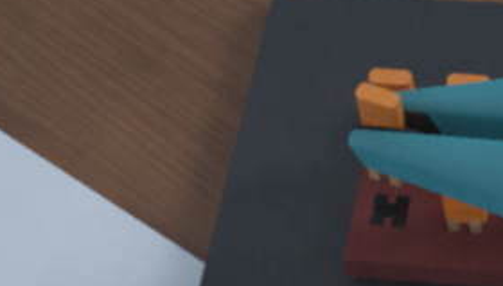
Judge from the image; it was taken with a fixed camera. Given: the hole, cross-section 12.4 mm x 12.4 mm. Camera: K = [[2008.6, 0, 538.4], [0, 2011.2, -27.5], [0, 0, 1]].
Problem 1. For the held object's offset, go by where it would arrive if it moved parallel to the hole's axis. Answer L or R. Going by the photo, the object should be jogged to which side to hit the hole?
L
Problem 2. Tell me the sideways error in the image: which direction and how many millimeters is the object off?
Right, 3.4 mm
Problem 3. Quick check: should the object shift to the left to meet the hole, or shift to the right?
It should shift to the left.
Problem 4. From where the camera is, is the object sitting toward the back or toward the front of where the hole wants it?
front
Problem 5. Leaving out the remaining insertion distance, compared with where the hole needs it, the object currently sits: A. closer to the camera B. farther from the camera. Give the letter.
A
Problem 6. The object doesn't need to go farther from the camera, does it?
Yes, it does.
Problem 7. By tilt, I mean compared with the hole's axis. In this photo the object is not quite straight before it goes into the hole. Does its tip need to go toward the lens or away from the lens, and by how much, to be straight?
Toward the lens, 2°
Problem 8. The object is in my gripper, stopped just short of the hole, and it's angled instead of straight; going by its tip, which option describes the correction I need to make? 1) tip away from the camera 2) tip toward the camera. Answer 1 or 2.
2
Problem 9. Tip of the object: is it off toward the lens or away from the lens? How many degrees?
Away from the lens, 2°
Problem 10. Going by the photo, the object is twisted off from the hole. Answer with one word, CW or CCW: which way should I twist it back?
CCW
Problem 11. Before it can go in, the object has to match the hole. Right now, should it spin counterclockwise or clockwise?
counterclockwise
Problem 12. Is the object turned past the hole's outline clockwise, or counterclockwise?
clockwise
